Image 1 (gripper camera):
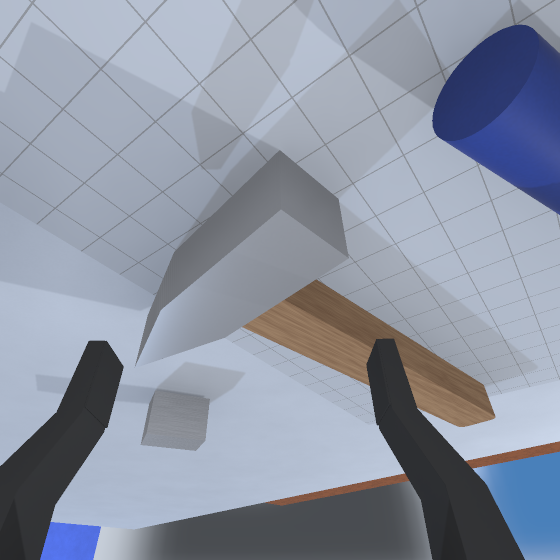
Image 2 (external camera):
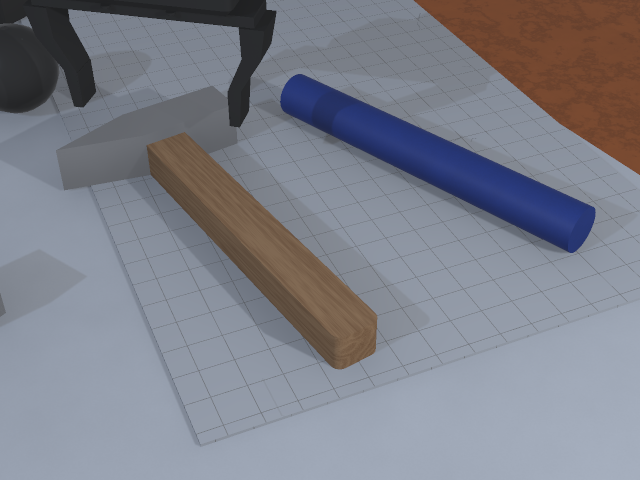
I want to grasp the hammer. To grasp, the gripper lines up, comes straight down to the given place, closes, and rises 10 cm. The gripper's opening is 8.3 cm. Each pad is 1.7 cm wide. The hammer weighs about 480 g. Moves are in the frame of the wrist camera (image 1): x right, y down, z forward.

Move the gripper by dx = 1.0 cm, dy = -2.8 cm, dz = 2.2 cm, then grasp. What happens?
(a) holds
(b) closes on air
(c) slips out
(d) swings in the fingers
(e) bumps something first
e

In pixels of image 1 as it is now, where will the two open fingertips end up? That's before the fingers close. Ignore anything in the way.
(165, 269) and (381, 268)
